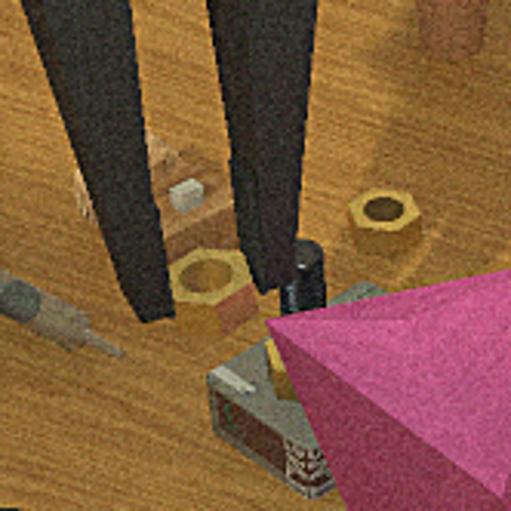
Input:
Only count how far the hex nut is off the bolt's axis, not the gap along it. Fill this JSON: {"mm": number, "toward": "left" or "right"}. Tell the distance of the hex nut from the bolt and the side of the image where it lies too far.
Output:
{"mm": 21.2, "toward": "left"}

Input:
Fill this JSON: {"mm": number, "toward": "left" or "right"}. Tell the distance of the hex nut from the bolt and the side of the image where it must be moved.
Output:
{"mm": 21.2, "toward": "right"}

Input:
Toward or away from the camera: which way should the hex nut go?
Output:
Away from the camera

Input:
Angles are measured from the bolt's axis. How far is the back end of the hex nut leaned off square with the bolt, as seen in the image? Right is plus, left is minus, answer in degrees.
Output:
-5.5°

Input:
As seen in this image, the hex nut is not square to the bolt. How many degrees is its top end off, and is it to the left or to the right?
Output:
5.5 degrees, to the left

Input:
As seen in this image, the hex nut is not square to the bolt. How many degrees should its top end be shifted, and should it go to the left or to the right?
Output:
5.5 degrees, to the right
